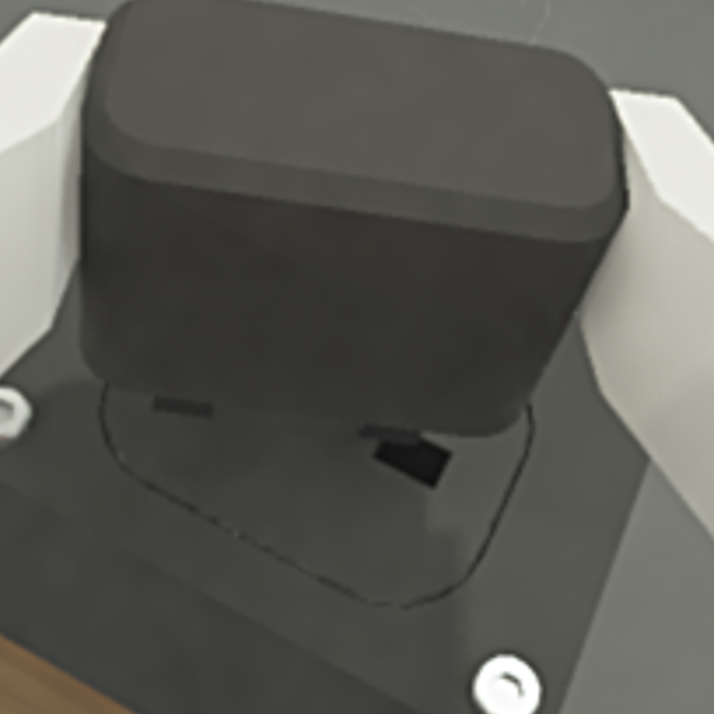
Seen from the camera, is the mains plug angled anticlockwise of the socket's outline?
Yes

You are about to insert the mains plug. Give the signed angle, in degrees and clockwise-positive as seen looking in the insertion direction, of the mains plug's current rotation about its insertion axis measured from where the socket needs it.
-23°

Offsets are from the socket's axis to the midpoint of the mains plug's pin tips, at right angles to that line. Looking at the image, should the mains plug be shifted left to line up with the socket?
No

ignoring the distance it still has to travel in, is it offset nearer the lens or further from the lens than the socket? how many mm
nearer the lens, 3 mm

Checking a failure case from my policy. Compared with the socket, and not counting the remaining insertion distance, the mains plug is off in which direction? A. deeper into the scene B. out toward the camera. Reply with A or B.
B

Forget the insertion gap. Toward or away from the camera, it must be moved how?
Away from the camera
